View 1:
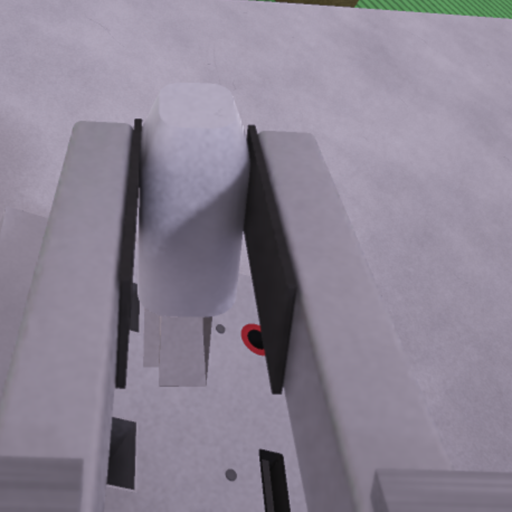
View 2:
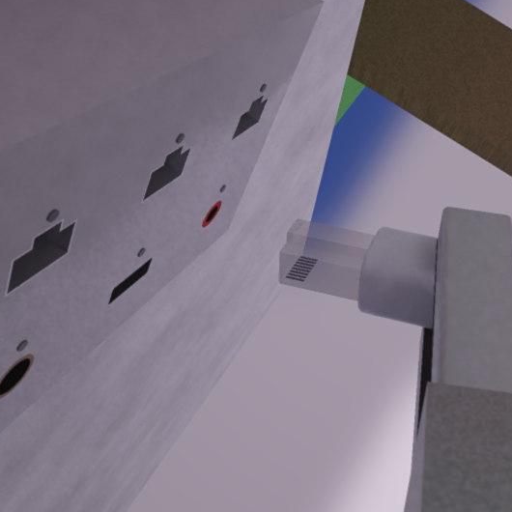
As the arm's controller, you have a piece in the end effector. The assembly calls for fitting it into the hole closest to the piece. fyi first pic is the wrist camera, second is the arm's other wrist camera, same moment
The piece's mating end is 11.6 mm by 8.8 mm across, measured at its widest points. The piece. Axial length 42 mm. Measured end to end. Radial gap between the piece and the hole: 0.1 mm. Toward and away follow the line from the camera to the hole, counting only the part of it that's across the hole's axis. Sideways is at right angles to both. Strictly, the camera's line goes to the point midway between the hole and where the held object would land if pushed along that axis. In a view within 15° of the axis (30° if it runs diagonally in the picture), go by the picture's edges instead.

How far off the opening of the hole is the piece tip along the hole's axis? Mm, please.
27 mm
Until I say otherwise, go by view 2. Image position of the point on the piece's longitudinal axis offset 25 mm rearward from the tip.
(424, 280)
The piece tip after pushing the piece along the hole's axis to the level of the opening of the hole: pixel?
(167, 173)
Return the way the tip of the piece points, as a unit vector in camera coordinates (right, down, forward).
[-0.97, -0.20, 0.13]
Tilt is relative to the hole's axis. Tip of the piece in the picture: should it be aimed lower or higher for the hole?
higher
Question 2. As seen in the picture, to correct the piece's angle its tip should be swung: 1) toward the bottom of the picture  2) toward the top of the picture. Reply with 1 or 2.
2
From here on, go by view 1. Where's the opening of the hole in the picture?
(115, 450)
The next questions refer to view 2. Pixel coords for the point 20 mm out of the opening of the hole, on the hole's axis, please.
(259, 231)
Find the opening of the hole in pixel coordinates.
(167, 173)
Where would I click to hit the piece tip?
(290, 250)
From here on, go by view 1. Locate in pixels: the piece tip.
(181, 354)
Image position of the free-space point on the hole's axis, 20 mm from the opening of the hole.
(163, 381)
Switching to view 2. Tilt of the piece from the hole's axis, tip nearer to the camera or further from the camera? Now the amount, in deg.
Further, 11°
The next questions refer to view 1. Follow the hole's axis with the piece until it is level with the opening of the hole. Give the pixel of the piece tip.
(115, 450)
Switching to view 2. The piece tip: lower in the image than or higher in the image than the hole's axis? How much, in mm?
0 mm
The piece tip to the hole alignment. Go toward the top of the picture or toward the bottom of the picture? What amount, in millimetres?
0 mm
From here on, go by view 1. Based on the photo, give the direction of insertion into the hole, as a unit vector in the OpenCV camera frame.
[-0.40, 0.74, 0.53]
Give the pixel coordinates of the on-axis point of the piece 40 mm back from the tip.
(195, 122)
